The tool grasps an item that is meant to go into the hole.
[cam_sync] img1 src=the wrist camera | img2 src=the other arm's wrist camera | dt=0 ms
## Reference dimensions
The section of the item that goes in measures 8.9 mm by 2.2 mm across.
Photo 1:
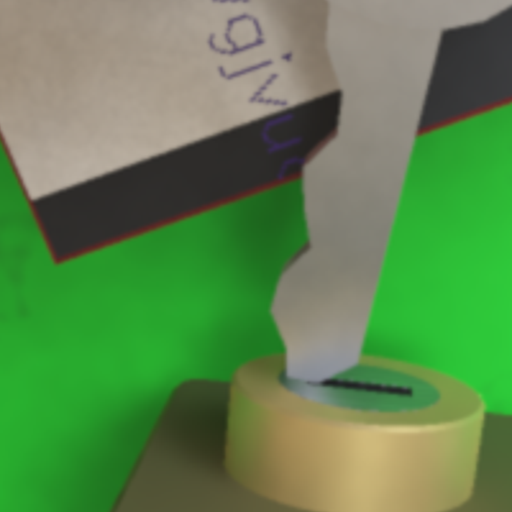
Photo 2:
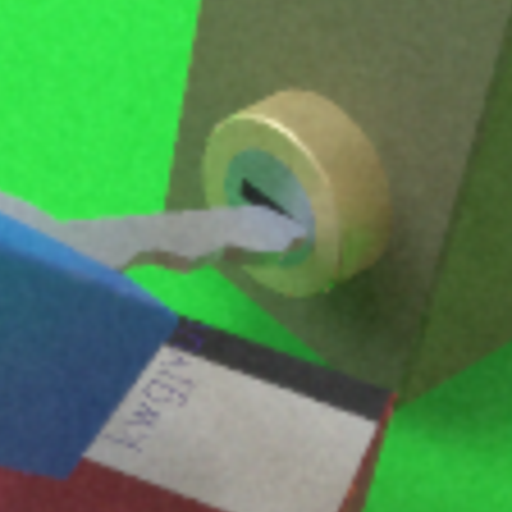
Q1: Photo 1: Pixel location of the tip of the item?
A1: (303, 373)
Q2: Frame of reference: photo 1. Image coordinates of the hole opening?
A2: (359, 386)
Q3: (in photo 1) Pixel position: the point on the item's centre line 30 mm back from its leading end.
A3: (373, 64)
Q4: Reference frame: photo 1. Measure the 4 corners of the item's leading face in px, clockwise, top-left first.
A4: (290, 363), (319, 370), (316, 383), (287, 376)
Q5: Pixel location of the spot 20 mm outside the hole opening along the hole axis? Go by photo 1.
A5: (385, 166)
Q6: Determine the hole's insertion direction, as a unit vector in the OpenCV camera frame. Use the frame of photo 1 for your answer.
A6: [-0.13, 0.94, 0.32]
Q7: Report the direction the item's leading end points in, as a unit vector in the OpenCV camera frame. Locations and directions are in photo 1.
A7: [-0.24, 0.77, 0.59]
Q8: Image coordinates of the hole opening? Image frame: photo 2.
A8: (269, 208)
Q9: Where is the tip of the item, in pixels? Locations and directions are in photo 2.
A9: (297, 234)
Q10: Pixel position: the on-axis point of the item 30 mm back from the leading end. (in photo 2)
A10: (105, 252)
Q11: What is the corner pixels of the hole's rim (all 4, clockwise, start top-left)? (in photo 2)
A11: (243, 176), (300, 222), (296, 240), (239, 194)
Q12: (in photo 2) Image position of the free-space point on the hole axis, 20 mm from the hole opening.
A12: (142, 274)
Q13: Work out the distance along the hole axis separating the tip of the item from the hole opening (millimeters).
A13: 0.6 mm
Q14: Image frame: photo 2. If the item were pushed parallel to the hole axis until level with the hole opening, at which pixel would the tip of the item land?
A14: (300, 231)
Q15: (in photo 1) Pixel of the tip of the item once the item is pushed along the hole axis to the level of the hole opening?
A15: (302, 380)
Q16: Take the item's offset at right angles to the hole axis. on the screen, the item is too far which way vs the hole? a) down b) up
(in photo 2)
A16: a
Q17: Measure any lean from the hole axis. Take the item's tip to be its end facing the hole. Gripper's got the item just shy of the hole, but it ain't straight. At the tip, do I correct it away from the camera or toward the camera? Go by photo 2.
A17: Toward
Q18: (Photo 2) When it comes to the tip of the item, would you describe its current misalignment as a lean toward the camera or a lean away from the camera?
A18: Away
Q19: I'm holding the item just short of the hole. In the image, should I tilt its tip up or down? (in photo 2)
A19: Up
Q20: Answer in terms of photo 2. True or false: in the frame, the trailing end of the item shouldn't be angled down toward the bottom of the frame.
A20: False
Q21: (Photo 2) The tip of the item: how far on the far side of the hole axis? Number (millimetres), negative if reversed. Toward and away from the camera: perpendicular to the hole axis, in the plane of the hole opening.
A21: -3.2
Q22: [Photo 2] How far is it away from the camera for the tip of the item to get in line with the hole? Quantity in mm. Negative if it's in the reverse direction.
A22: 3.2
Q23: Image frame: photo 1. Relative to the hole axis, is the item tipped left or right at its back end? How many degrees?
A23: right, 6°
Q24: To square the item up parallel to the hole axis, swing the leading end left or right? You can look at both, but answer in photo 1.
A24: right
